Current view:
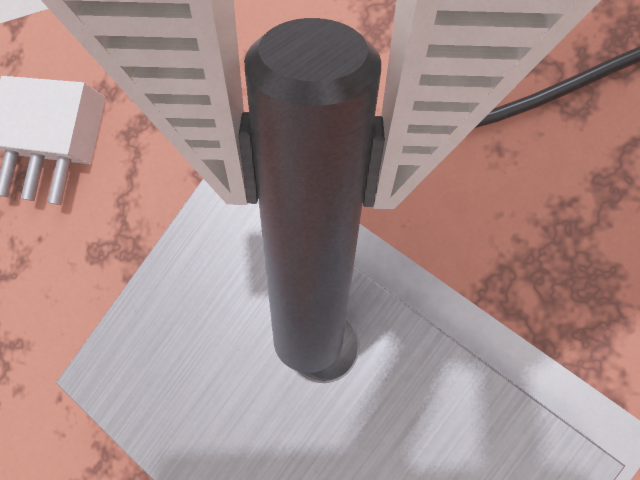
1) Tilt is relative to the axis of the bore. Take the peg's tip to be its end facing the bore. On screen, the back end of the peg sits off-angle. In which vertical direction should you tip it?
Down
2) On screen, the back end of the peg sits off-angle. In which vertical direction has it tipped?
Up
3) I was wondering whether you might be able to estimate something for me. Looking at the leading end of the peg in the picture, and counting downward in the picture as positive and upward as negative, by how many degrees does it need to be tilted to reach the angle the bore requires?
-28.4°
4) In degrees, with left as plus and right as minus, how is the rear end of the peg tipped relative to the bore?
-12.1°
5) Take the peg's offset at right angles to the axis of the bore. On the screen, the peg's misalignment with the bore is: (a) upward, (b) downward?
(a) upward
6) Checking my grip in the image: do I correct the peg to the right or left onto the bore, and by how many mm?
Right, 2.6 mm
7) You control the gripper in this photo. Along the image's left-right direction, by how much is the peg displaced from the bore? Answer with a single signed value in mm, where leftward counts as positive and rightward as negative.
+2.6 mm
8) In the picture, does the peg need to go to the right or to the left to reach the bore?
It needs to go to the right.
